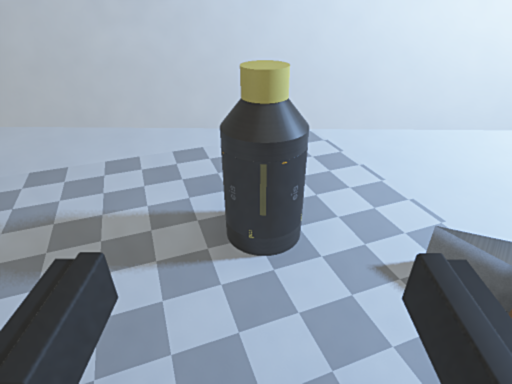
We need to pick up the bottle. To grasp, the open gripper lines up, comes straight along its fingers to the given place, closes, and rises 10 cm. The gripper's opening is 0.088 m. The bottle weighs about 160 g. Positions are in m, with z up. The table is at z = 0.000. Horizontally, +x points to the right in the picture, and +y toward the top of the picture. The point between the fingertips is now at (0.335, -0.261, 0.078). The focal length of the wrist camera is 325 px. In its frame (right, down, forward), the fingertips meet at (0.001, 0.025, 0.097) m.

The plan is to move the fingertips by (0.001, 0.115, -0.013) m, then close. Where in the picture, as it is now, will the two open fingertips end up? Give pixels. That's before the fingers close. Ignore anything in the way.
(189, 153) and (331, 152)

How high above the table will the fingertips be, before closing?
0.065 m

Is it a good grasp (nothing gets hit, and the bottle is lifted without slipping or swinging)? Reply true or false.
true

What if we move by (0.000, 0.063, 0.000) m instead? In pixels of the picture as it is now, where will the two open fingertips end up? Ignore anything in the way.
(163, 174) and (353, 174)
